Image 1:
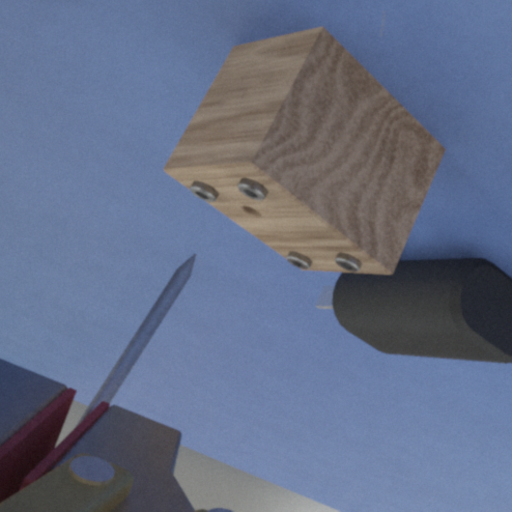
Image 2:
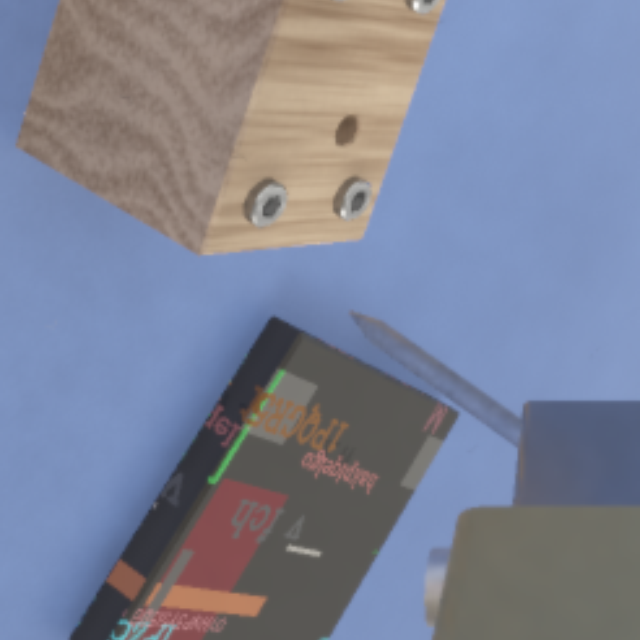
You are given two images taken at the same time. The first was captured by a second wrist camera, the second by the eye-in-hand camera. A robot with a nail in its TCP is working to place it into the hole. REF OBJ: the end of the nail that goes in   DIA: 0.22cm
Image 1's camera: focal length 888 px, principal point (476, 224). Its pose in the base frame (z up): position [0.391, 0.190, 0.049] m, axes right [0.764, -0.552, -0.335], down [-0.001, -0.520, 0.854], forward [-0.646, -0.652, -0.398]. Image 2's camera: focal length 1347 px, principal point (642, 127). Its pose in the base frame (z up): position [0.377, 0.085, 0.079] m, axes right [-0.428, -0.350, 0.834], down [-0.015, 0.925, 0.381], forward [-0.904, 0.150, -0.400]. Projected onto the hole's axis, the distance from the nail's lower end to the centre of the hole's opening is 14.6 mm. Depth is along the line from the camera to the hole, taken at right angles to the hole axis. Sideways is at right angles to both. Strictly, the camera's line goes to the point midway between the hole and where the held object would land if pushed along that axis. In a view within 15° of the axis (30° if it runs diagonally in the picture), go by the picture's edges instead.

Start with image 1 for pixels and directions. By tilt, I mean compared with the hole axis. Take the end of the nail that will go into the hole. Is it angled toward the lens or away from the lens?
Away from the lens
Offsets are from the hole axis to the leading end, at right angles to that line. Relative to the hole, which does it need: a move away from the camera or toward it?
away
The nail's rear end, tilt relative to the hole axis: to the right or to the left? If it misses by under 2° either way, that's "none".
Left
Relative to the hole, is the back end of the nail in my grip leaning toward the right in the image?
No
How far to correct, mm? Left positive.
-4 mm
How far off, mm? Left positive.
4 mm
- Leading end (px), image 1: (195, 254)
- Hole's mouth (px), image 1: (251, 211)
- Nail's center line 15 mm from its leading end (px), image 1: (137, 344)
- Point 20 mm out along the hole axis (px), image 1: (195, 319)
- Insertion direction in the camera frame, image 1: [0.34, -0.85, 0.40]
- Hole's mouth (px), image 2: (348, 130)
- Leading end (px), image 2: (349, 312)
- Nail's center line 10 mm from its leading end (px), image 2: (432, 371)
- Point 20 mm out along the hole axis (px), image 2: (506, 211)
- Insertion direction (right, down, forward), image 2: [-0.83, -0.38, 0.40]
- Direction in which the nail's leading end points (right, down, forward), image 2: [-0.80, -0.46, 0.39]
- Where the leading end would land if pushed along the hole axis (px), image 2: (233, 244)
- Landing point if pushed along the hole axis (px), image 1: (240, 169)
